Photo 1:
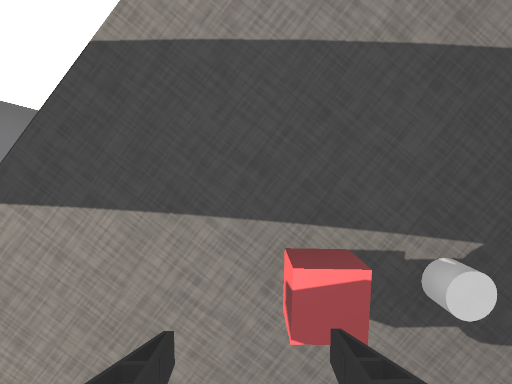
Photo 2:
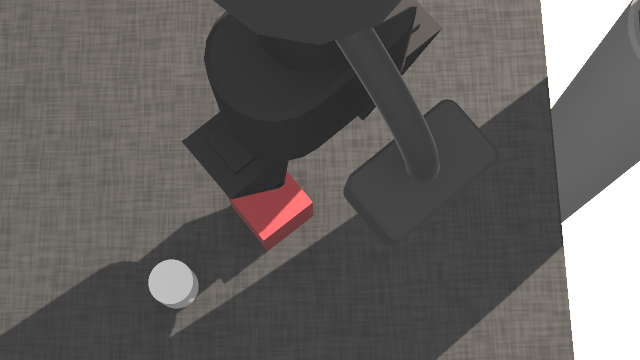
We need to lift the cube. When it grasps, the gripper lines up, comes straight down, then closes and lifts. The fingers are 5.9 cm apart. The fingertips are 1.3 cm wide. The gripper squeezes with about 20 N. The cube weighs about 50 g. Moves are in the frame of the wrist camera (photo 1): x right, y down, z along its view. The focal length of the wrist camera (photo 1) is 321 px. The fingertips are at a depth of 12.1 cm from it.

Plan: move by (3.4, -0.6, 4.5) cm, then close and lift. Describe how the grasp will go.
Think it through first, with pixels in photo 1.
Open fingertips: (261, 293) and (374, 291)
Their height above the table: 2.7 cm
Way in: clear.
The fingers overlap it by 1.1 cm from their tips.
Width at the pads: 3.7 cm
Once gripped, the pads press on it head-on.
Weight: about 50 g
Center of mass: (322, 292), 0.3 cm horizontally from the middle of where it's gripped
The pads can hold that.
Answer: It's held firmly, and lifts cleanly.
